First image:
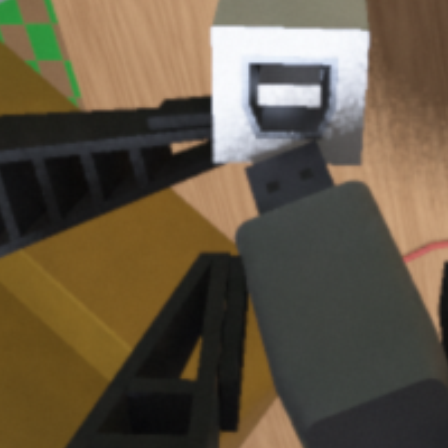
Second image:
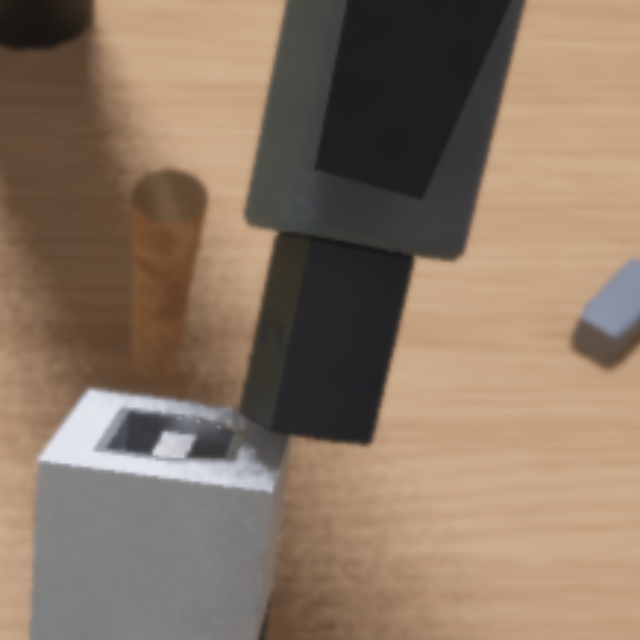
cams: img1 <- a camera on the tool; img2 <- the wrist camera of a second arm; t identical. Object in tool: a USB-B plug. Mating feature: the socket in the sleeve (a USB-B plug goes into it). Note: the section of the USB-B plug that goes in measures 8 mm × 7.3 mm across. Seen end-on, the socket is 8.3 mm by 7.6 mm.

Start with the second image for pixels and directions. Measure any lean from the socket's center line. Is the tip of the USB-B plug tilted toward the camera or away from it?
toward

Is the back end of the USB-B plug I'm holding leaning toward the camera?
No.

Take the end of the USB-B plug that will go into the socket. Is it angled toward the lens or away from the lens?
Toward the lens

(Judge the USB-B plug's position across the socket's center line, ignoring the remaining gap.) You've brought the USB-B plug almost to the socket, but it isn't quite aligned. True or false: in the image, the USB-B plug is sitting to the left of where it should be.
False

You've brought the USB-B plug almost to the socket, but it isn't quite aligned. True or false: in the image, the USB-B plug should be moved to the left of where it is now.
True

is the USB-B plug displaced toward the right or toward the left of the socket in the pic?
toward the right

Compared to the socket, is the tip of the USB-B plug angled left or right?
Left.

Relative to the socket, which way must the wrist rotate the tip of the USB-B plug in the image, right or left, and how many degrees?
Right, 5 degrees
